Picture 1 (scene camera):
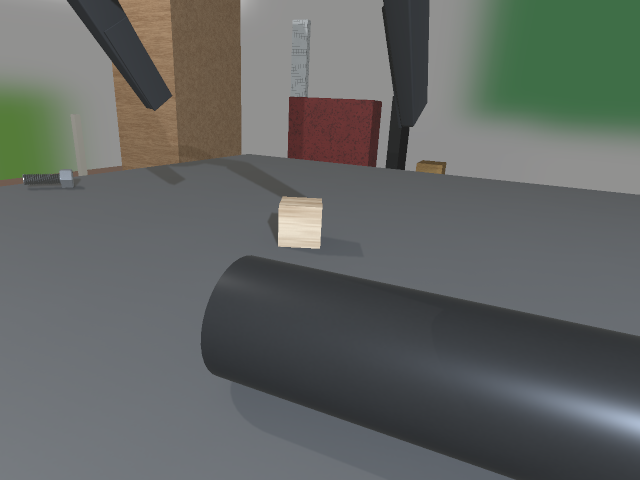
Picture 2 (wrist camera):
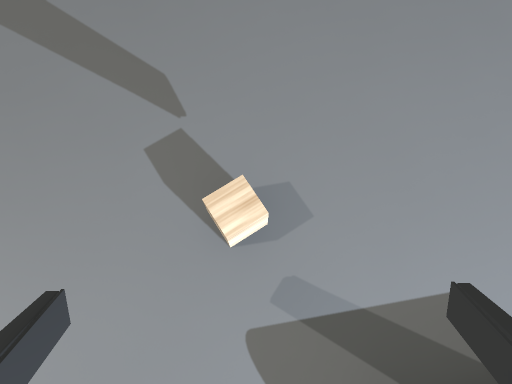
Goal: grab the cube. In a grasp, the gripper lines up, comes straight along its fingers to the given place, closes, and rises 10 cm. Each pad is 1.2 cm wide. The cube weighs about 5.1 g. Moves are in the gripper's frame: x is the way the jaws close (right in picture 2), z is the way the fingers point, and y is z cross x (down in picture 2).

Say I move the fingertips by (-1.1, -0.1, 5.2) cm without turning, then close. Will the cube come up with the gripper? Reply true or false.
false
